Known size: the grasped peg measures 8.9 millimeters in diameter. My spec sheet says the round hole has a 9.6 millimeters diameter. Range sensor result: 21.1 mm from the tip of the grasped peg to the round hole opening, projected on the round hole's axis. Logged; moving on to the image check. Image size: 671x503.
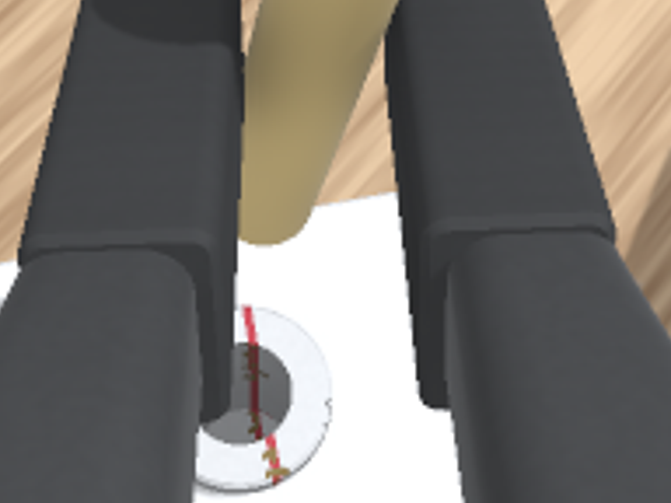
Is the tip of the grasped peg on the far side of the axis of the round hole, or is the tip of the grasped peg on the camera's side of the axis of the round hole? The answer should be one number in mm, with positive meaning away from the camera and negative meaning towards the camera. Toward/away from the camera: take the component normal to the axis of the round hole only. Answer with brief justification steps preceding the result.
Tip at (262, 197), round hole at (241, 392)
Gap along the axis ≈ 21.1 mm
Pushed straight in, it lands at (262, 287)
Its miss has a component of 104.0 px away from the camera
Scale that way ≈ 10.22 px/mm
Offset = 104.0 / 10.22 = 10.2 mm
So: 10.2

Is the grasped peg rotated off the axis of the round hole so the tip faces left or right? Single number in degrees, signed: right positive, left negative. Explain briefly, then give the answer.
Tip at (262, 197)
30 mm back along its center line: (322, 16)
If it were straight, that would be at (261, 14)
The difference has a component of 61.0 px right
At about 14.56 px/mm, that's 61.0 / 14.56 = 4.2 mm
Its rear end leans asin(4.2 / 30) = 8° that way, so its tip points left
So: -8
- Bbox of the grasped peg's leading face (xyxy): [210, 150, 313, 246]
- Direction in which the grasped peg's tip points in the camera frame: [-0.21, 0.55, 0.81]
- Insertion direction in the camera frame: [-0.07, 0.56, 0.83]
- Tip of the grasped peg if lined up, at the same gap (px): (237, 313)
